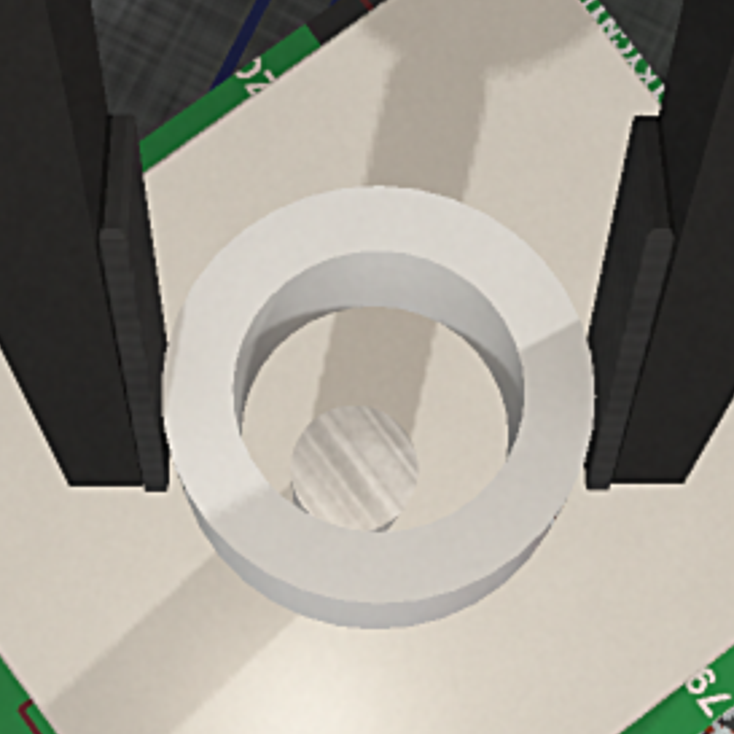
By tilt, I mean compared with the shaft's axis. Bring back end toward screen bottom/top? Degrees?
Toward screen bottom, 8°

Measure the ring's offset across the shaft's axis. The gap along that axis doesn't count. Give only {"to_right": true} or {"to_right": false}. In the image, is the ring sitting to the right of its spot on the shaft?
{"to_right": true}

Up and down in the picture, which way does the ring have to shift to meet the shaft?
Down

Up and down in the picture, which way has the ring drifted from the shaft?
Up
